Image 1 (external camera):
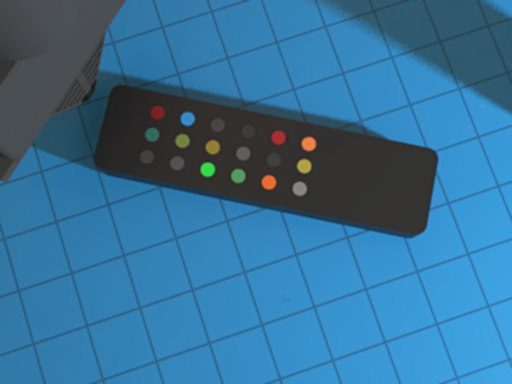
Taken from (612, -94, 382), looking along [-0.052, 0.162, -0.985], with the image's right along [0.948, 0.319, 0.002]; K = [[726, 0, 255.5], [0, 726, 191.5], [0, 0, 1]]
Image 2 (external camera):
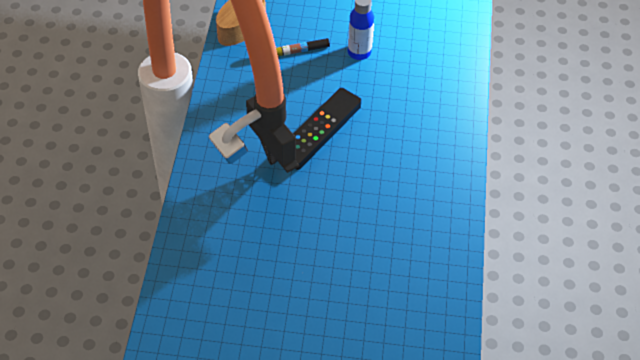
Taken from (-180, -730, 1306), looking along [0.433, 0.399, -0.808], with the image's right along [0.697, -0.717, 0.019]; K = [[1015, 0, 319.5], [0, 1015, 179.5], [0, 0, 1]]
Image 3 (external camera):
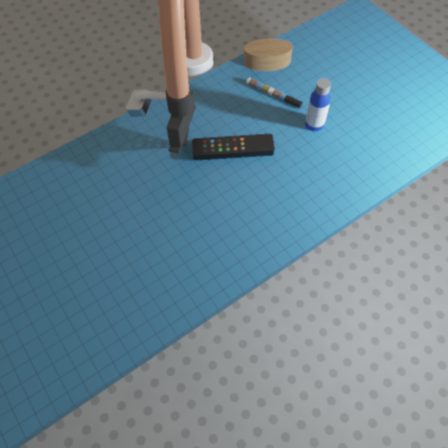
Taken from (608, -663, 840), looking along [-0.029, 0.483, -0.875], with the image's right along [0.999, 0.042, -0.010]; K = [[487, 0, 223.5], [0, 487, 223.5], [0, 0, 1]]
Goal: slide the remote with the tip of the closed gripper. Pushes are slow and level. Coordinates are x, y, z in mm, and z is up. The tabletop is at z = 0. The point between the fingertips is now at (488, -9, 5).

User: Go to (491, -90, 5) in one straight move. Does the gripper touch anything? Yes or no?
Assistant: No
